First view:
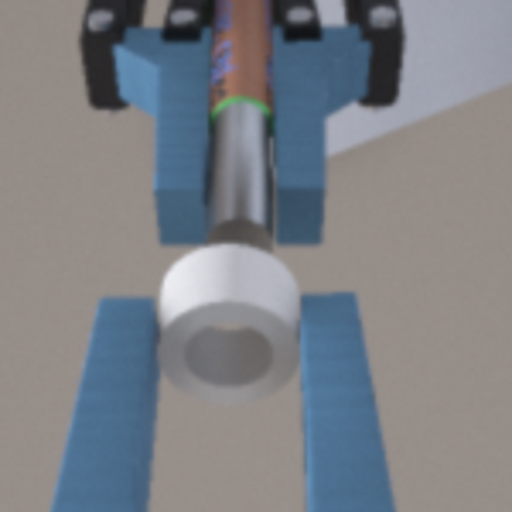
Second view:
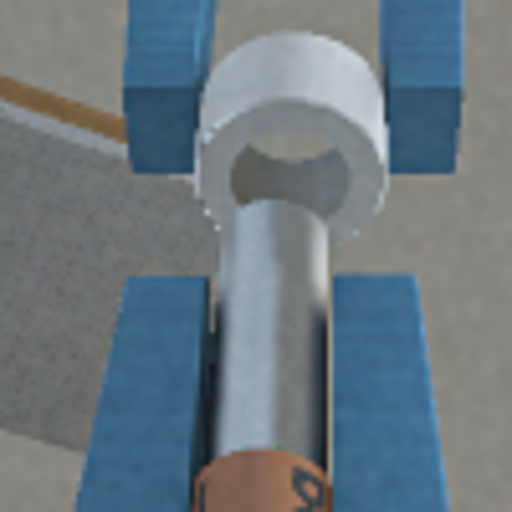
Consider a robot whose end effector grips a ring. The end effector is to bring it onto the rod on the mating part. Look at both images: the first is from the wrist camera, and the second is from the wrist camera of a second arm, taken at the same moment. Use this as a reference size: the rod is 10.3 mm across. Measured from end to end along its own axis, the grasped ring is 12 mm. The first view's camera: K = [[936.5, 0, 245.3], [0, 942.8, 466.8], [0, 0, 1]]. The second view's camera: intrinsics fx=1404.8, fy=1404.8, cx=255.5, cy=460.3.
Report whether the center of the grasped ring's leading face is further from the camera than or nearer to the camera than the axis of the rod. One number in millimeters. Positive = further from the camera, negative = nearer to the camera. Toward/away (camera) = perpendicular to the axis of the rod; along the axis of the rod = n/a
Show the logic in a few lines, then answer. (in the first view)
The first view: leading end at (230, 298), rod at (239, 246)
The second view: leading end at (290, 181), rod at (274, 242)
Let g be the gap along the axis, d the offset away from the first view's camera, and s the offset to the right in the first view
s ≈ -1.2 mm
In the first view it looks 7.2 mm out along the axis: 0.62 g + 0.78 d + 0.01 s = 7.2
In the second view it looks 6.2 mm out along the axis: 0.64 g - 0.76 d - 0.08 s = 6.2
Solving: g = 10.6 mm, d = 0.9 mm
Answer: +0.9
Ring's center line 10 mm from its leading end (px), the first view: (228, 347)
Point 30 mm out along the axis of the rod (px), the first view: (237, 395)
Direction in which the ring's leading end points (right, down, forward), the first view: [0.01, -0.79, 0.62]
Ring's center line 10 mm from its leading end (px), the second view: (292, 122)
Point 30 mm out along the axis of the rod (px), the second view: (282, 65)
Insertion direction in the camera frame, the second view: [-0.04, 0.75, -0.66]
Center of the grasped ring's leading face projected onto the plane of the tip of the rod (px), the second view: (288, 248)
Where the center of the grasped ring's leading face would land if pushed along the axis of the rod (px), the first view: (231, 251)
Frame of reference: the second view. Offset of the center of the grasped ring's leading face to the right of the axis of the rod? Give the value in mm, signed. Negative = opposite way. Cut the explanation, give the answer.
+1.3
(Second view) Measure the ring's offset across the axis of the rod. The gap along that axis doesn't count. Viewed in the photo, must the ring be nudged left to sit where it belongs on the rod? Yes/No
Yes
